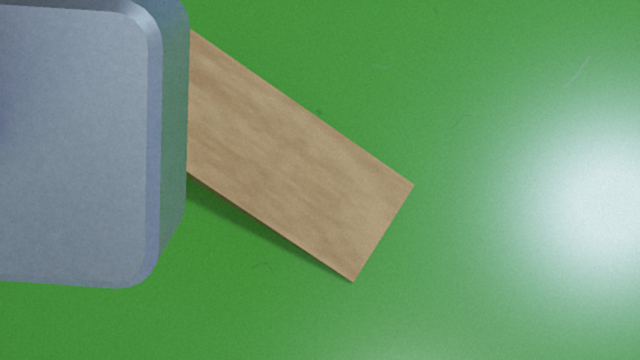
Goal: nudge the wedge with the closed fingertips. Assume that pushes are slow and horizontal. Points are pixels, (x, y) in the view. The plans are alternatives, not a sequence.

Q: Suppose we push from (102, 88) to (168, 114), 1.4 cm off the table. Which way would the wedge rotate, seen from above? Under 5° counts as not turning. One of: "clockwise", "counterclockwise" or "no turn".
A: no turn

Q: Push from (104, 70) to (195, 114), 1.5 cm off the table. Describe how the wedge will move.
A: It slides along with almost no turn.

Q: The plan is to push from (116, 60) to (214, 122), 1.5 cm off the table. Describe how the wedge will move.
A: It slides along with almost no turn.

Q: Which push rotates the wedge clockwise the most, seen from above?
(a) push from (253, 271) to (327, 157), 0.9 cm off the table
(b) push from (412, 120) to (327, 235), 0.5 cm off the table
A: (b)

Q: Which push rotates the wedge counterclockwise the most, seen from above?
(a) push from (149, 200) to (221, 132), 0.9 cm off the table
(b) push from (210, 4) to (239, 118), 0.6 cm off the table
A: (b)
